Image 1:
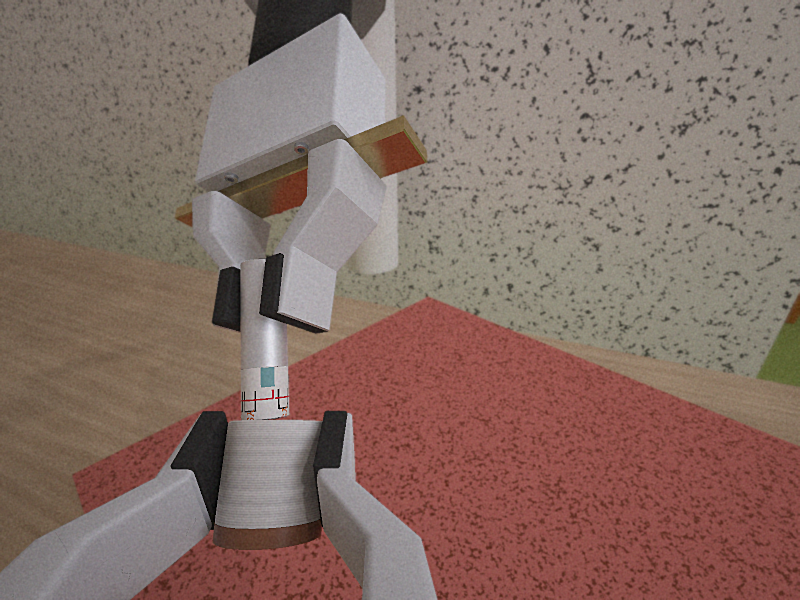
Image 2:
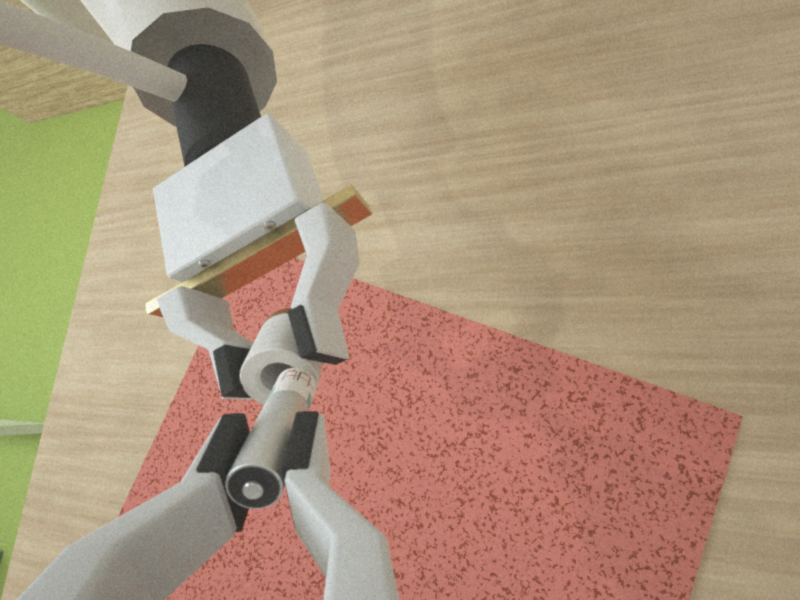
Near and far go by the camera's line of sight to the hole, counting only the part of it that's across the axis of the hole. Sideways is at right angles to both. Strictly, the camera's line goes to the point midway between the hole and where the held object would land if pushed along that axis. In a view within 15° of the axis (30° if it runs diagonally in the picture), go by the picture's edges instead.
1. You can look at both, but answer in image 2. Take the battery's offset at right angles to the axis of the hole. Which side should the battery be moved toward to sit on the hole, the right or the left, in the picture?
left

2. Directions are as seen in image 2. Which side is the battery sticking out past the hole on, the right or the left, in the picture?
right

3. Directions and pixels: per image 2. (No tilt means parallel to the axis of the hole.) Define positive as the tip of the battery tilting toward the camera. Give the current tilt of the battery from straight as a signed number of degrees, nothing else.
-9

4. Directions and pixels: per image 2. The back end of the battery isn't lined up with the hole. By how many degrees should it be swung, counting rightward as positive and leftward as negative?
+4°

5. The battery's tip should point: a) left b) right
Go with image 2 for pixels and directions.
a

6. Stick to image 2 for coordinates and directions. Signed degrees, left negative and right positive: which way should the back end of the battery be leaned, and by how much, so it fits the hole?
+4°
